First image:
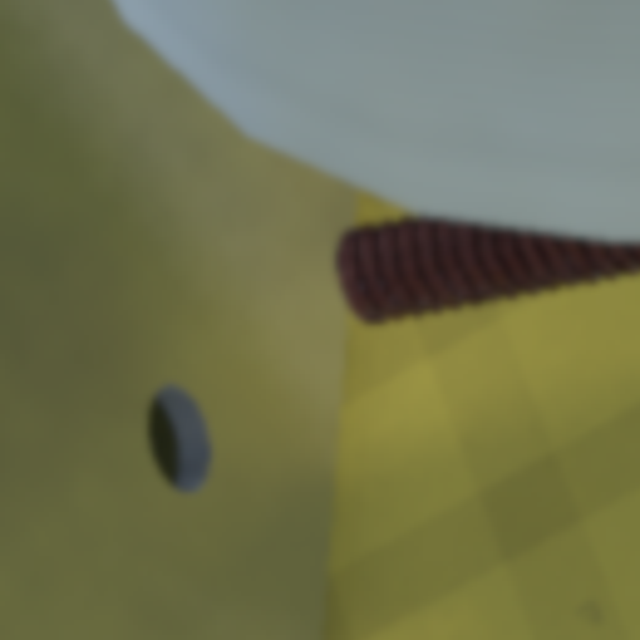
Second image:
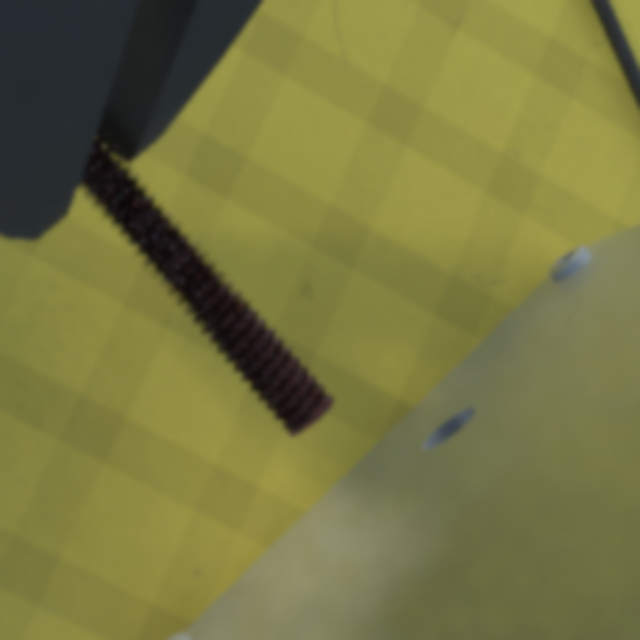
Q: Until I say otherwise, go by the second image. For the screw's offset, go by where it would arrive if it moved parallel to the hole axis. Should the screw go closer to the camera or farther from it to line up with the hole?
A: Farther
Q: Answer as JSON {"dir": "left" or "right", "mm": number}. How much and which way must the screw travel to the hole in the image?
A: {"dir": "right", "mm": 9.5}
